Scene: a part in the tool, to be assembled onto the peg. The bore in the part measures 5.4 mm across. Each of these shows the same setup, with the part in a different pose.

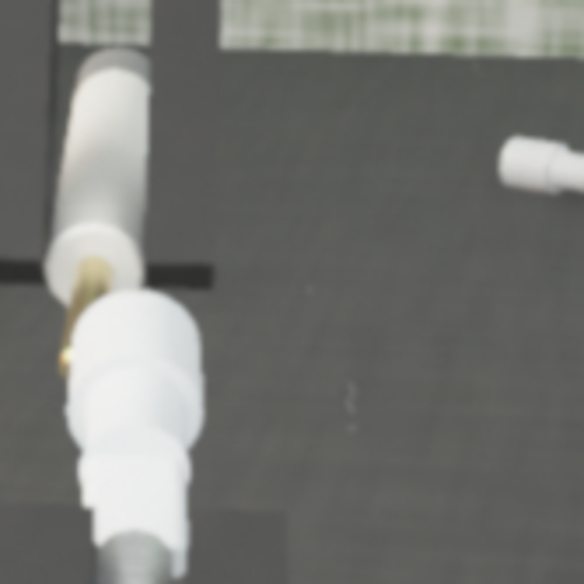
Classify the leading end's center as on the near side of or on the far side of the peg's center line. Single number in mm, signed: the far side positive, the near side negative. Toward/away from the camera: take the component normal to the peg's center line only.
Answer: -4.7
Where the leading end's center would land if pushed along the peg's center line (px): [136, 339]
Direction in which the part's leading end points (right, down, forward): [-0.02, -0.52, 0.86]

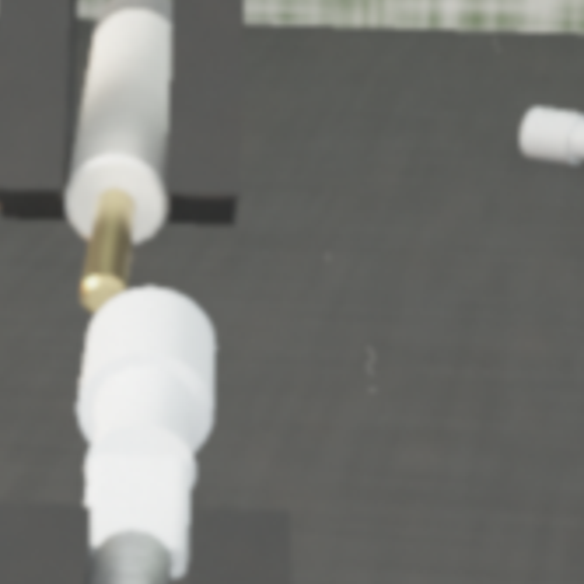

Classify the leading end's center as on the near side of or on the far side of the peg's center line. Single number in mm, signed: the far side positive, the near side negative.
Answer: 4.1
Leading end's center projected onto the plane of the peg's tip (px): [152, 337]
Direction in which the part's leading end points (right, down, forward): [0.02, -0.52, 0.85]

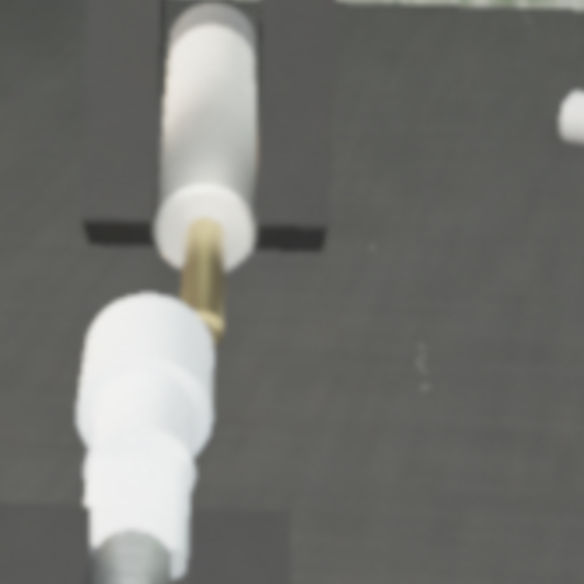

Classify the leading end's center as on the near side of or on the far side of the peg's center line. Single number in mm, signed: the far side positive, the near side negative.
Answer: 2.2
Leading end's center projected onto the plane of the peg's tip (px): [150, 349]
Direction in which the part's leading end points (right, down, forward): [0.02, -0.50, 0.86]

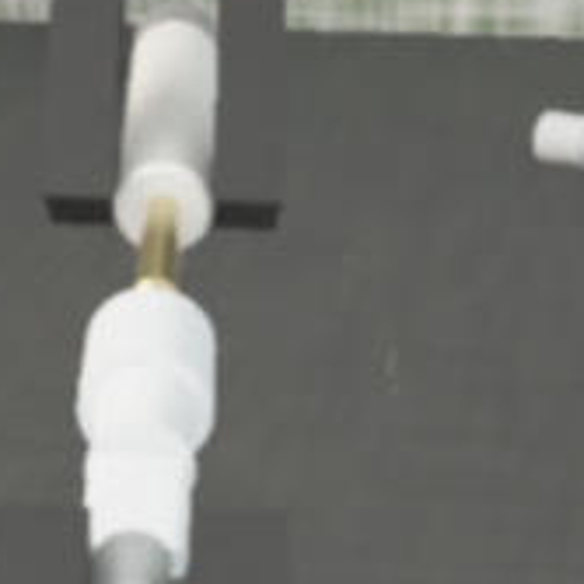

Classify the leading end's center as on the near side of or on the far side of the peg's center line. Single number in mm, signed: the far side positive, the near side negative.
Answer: 0.0
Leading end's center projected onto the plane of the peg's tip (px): [155, 301]
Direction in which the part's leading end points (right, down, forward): [0.02, -0.52, 0.85]

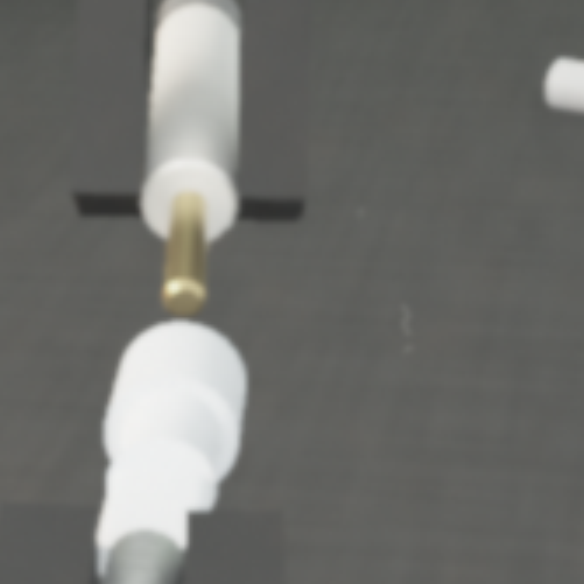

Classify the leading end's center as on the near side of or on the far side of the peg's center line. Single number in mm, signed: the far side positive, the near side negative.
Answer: 1.2
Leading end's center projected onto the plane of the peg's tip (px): [186, 310]
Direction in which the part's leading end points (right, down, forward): [0.07, -0.43, 0.90]

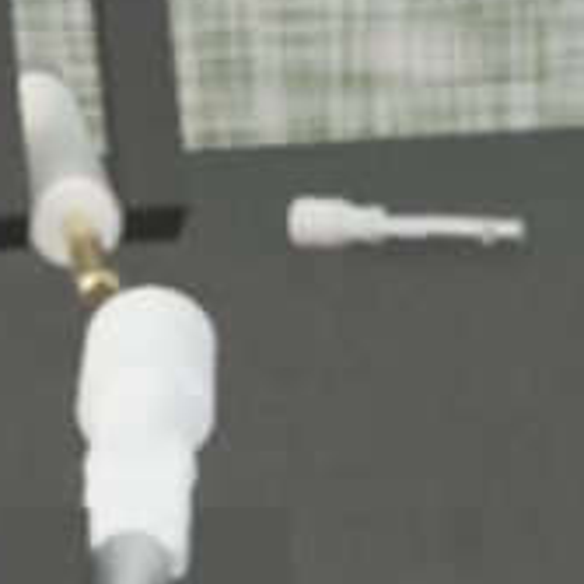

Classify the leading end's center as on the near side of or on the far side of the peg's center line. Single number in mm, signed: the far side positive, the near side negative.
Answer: -2.0
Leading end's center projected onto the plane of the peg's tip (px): [122, 269]
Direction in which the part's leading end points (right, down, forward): [0.02, -0.52, 0.85]

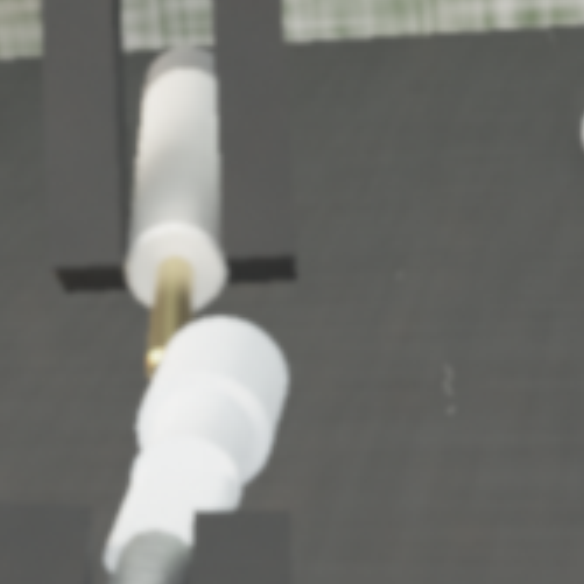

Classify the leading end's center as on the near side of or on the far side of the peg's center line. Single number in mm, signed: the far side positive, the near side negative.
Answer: -0.4
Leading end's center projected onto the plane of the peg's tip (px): [224, 370]
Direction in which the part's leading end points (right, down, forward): [0.15, -0.44, 0.88]

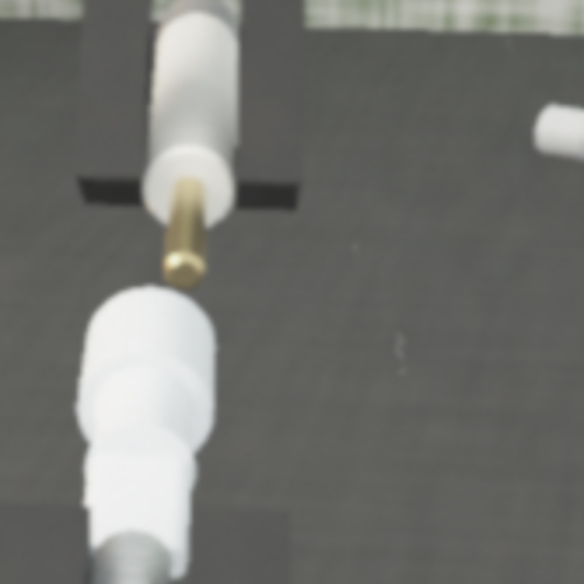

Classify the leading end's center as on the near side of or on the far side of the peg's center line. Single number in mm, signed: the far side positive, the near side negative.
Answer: -3.9
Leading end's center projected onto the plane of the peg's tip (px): [160, 243]
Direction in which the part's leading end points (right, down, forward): [0.02, -0.52, 0.85]
